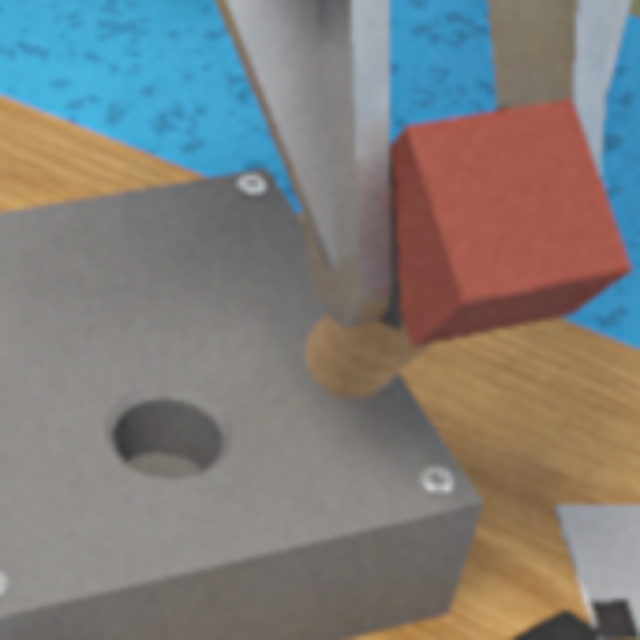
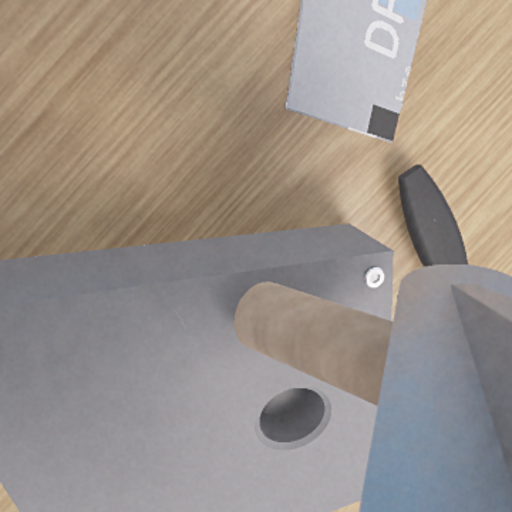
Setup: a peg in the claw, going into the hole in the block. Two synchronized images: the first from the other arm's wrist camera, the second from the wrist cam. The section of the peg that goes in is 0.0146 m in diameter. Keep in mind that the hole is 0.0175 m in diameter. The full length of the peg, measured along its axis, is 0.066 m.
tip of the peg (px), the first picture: (348, 356)
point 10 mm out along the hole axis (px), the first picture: (173, 385)
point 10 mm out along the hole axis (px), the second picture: (306, 444)
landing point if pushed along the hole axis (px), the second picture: (259, 309)
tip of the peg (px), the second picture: (263, 316)
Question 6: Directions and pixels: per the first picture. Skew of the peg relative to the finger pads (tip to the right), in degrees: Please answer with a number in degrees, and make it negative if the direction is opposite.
0
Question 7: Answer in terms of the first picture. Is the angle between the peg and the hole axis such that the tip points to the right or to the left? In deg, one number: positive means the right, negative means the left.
-14
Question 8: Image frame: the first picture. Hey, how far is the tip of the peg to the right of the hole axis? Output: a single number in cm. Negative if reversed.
2.64
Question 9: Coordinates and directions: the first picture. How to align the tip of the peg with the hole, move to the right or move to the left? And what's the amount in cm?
2.64 cm left
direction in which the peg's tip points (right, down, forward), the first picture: [-0.24, 0.27, 0.93]
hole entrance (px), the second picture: (294, 419)
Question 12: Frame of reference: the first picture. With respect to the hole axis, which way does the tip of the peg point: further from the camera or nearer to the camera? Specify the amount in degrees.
26° further
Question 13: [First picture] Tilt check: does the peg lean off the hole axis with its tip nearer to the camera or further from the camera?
further
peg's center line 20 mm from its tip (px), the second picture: (336, 344)
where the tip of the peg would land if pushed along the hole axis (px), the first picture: (344, 372)
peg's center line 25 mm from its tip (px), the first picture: (404, 304)
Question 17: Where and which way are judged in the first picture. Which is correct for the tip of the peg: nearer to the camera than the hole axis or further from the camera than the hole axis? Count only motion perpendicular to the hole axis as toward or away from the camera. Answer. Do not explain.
further
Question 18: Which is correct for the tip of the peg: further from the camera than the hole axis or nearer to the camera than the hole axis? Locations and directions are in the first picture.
further
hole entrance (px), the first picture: (168, 431)
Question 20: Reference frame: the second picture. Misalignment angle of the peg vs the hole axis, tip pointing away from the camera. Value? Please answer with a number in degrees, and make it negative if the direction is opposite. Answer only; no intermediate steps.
-8
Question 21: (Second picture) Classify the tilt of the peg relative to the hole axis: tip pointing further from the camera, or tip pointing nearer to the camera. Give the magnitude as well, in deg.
8° nearer
